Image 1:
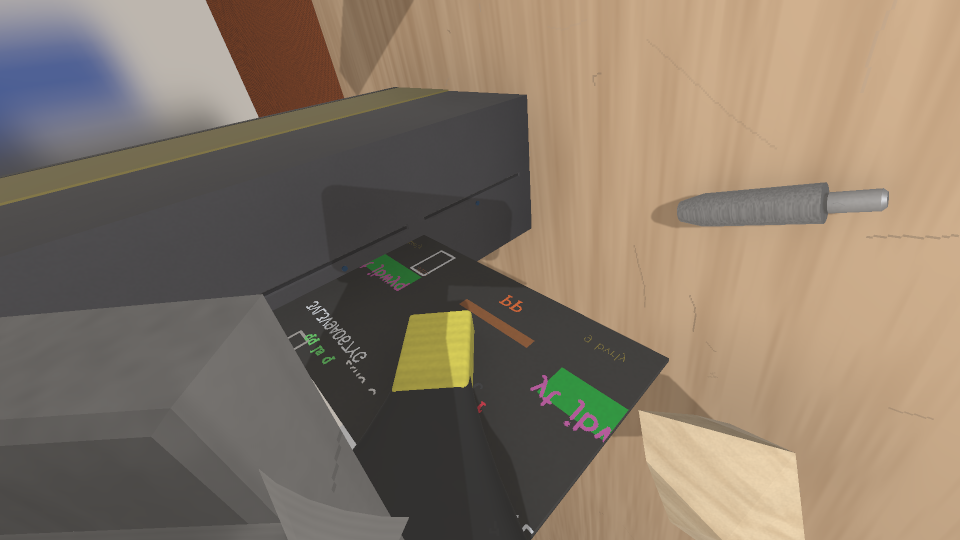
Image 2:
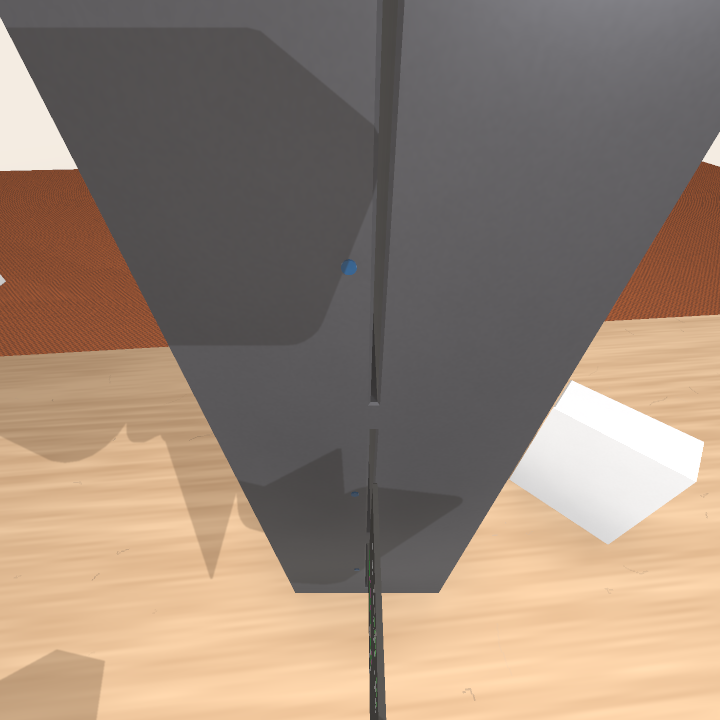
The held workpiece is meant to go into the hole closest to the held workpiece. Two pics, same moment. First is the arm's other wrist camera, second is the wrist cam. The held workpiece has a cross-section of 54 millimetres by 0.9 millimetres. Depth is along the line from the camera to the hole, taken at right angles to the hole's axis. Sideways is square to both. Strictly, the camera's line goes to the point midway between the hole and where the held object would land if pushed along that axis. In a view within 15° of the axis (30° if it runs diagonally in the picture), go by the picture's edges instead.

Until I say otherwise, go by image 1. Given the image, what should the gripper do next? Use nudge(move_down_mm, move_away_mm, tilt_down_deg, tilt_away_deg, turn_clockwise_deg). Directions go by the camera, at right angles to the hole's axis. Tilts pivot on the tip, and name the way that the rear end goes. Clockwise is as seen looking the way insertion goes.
nudge(0.0, 0.1, 0, 0, 0)

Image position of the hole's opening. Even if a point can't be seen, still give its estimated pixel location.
(340, 258)

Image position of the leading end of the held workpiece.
(355, 270)

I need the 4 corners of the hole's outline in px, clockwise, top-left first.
(259, 295), (404, 226), (405, 229), (261, 298)

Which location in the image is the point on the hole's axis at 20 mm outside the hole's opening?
(369, 281)

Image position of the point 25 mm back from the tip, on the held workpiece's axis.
(396, 302)

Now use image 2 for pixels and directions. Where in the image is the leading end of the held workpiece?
(371, 539)

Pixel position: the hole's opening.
(370, 493)

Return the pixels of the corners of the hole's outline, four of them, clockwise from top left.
(369, 433), (375, 433), (370, 532), (366, 532)

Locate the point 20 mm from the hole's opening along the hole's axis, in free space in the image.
(372, 585)

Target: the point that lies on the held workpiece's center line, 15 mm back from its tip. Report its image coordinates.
(373, 619)

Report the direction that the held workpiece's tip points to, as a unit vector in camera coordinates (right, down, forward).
[0.00, -0.69, 0.73]

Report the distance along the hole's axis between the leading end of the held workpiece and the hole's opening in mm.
10.9 mm

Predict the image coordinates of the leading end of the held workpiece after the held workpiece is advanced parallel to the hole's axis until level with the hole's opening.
(370, 493)

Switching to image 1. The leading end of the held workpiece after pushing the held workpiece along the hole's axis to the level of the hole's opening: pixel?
(340, 258)

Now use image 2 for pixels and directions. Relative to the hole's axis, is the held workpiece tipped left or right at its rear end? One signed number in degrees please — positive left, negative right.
0

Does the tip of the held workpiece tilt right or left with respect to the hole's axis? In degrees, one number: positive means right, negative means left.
0
